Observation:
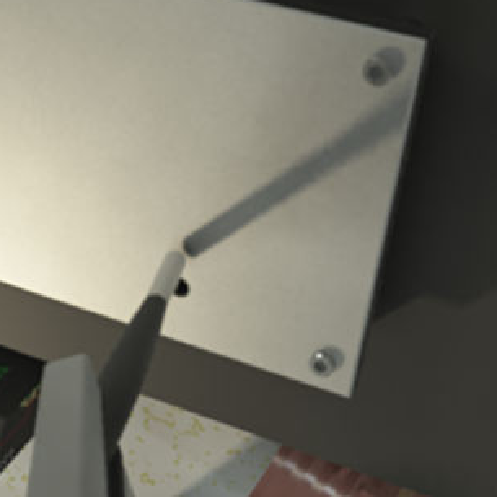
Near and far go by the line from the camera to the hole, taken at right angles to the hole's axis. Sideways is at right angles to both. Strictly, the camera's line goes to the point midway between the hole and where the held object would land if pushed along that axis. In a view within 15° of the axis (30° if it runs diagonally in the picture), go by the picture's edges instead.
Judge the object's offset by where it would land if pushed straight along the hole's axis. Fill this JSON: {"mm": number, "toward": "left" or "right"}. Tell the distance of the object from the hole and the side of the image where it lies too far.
{"mm": 3.4, "toward": "left"}
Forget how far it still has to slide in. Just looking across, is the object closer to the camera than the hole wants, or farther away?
closer
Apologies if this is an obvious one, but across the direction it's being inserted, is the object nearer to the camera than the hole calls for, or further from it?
nearer
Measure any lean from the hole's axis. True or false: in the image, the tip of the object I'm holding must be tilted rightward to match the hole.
True
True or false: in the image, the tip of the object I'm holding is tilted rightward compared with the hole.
False
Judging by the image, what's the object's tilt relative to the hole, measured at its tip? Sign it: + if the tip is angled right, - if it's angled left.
-9°
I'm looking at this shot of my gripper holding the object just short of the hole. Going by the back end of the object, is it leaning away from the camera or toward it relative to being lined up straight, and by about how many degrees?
Toward the camera, 10°
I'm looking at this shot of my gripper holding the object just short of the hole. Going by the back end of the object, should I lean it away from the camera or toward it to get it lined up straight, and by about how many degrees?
Away from the camera, 10°
